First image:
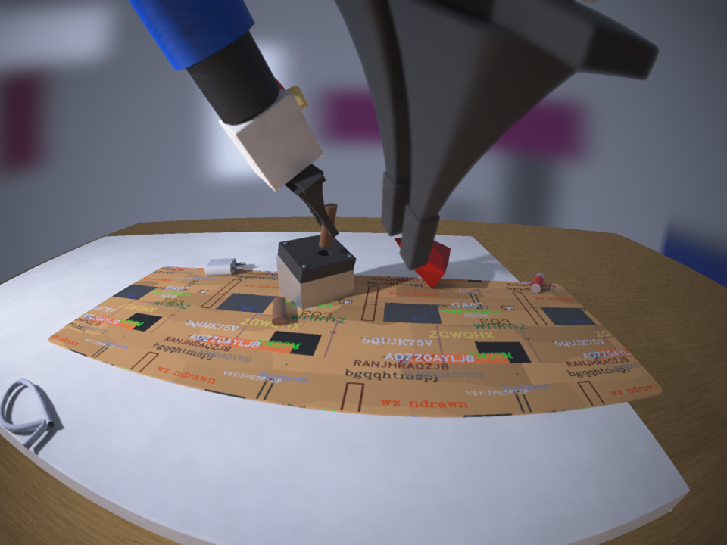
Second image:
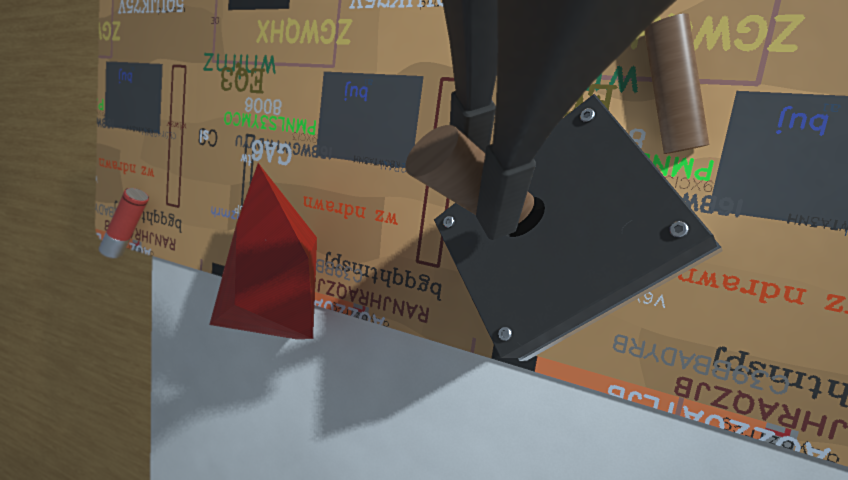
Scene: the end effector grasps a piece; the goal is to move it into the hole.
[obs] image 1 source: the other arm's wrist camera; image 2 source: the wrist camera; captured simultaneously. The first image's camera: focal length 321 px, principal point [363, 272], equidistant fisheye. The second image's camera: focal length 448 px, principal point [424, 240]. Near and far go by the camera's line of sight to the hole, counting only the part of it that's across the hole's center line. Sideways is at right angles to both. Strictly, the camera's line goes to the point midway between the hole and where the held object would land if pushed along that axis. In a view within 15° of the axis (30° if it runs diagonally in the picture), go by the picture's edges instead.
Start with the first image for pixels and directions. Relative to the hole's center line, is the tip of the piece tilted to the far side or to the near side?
Far side

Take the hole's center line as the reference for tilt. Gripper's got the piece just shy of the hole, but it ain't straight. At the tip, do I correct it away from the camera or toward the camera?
Toward

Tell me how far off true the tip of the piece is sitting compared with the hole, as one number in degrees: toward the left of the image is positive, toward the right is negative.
-2°

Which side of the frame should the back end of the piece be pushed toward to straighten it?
Right

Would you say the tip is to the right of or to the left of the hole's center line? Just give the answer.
Left

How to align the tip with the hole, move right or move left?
Right
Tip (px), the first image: [325, 244]
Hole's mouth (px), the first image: [325, 252]
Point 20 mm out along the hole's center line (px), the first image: [328, 237]
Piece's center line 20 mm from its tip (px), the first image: [327, 228]
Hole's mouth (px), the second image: [521, 216]
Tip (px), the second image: [512, 210]
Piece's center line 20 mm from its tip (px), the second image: [484, 189]
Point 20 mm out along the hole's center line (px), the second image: [493, 200]
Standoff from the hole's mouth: 9.9 mm
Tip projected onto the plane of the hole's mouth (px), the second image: [525, 218]
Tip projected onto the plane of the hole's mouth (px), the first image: [323, 252]
